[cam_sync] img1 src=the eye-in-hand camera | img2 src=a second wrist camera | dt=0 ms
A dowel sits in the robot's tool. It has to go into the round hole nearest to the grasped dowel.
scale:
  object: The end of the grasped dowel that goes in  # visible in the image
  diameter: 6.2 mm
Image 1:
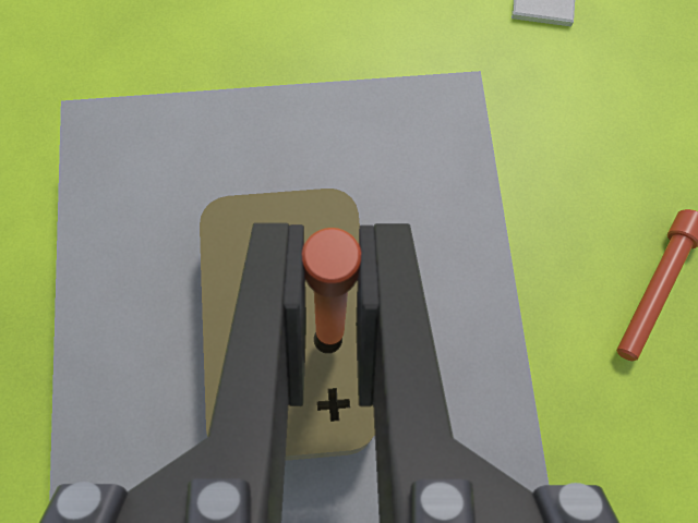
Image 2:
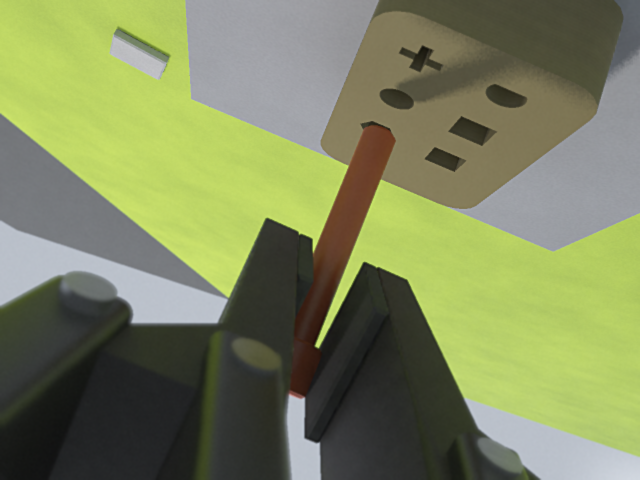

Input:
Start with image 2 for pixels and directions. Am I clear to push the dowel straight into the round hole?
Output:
Yes. It's lined up and straight, so guide it straight in.

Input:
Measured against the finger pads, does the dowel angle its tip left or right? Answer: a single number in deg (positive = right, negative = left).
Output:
0
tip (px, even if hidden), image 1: (330, 331)
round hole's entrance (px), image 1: (328, 339)
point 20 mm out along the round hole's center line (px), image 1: (327, 318)
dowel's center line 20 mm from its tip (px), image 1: (330, 305)
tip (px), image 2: (380, 132)
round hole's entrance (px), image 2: (396, 99)
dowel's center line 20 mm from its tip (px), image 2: (341, 231)
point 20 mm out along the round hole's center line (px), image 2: (359, 195)
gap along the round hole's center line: 7 mm
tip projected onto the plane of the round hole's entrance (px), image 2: (393, 98)
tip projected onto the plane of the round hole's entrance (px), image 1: (330, 338)
